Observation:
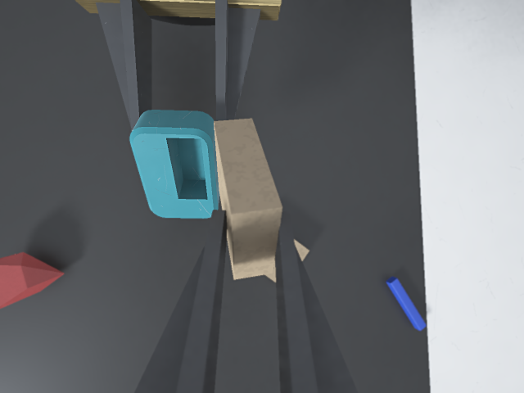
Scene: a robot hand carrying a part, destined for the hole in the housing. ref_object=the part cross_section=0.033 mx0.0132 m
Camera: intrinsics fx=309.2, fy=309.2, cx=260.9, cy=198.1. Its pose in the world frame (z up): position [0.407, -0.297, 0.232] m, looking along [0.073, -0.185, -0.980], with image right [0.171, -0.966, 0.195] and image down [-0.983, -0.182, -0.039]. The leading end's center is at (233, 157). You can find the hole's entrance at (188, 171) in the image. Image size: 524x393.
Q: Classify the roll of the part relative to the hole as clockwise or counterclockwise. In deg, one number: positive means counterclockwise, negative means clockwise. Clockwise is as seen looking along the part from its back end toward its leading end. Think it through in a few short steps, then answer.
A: Across its leading end, its midline runs from (216, 158) to (251, 155)
Matched to the hole, that would run from (216, 158) to (251, 155)
So it's rolled about 0°
Answer: 0
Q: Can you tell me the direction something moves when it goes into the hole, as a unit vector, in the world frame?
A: [0.73, 0.00, -0.69]
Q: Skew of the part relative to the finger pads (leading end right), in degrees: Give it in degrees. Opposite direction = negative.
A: -12
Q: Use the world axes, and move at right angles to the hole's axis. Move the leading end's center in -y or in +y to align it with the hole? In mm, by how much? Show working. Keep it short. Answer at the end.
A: Move right ≈ -16.8 mm, along [0.00, -1.00, 0.00]
Move away from the camera ≈ 19.7 mm, along [-0.69, -0.01, -0.73]
y: -16.8 × -1.0 + 19.7 × -0.01 = 16.6 mm
Answer: +y, 16.6 mm
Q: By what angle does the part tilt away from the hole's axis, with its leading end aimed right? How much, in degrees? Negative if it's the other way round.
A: -12
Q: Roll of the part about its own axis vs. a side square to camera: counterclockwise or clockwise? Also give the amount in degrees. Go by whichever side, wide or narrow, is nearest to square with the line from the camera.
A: Clockwise, 9°
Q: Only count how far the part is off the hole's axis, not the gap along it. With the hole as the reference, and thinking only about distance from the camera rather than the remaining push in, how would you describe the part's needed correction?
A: Further from the camera
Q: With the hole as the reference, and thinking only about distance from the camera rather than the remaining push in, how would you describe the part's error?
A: Closer to the camera than the target
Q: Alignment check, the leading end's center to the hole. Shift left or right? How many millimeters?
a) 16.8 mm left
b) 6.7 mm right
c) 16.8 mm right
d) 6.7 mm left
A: a
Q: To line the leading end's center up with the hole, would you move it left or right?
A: Left
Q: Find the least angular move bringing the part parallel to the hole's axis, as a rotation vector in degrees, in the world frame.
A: [-8, 1, -9]
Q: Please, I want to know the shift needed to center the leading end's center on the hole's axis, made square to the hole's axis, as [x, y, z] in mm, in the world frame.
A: [-13.6, 16.7, -14.4]
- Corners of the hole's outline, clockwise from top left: (165, 137), (200, 138), (207, 199), (178, 199)
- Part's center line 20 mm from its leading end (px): (242, 194)
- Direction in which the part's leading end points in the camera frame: [-0.21, -0.72, 0.66]
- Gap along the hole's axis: 10.3 mm
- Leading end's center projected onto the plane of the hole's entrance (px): (235, 142)
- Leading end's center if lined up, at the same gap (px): (184, 186)
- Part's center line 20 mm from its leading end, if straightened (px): (230, 192)
